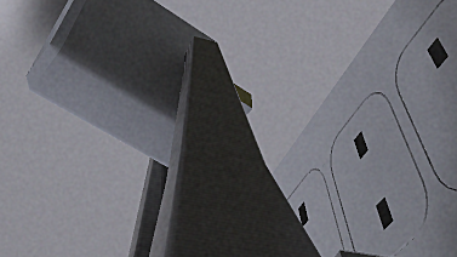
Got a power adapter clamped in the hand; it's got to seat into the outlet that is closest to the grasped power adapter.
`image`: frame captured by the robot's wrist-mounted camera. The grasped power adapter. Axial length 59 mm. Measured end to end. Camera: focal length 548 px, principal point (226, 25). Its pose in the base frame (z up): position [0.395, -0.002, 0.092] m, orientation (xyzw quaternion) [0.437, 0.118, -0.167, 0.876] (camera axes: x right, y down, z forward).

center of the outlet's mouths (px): (371, 177)
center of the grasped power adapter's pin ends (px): (249, 132)
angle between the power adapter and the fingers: 96.7°
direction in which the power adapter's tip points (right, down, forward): [0.79, 0.53, 0.30]
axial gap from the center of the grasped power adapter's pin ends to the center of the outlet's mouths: 35.6 mm
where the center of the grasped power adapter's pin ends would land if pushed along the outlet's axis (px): (360, 149)
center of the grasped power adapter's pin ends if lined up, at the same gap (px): (255, 160)

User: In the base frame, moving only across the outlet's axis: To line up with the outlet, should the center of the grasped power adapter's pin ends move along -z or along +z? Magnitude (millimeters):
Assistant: 0.7 mm -z

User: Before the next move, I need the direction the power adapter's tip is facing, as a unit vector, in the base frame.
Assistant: [0.95, -0.09, 0.29]

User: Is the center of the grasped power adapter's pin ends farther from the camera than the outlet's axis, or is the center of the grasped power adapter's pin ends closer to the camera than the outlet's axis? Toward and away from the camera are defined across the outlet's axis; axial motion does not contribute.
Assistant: farther

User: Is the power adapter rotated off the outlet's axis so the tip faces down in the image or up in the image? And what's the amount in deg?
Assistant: 19.9° down

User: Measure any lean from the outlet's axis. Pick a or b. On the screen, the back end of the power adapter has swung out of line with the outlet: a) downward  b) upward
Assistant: b

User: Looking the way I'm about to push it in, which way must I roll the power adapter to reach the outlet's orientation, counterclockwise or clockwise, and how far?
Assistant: Clockwise, 5.8°.

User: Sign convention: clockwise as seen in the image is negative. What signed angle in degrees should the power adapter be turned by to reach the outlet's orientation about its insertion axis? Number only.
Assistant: -5.8

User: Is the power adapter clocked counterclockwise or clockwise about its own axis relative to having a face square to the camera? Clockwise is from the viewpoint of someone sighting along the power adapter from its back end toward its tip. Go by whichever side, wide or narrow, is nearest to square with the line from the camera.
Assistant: clockwise

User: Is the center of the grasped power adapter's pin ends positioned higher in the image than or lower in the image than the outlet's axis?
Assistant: higher

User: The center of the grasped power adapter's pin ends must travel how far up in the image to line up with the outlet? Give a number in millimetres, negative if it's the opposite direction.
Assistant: -7.2

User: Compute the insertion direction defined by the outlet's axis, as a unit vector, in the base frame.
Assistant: [0.95, -0.31, 0.00]

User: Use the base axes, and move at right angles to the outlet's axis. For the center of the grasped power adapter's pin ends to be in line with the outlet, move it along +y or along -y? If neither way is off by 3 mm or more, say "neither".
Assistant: +y

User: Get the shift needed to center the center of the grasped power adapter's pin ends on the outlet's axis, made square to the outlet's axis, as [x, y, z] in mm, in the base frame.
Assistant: [3.0, 9.4, -0.7]

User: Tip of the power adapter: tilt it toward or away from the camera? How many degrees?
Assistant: Toward, 5.8°

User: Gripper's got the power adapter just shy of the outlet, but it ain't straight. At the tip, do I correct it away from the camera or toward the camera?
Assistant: Toward
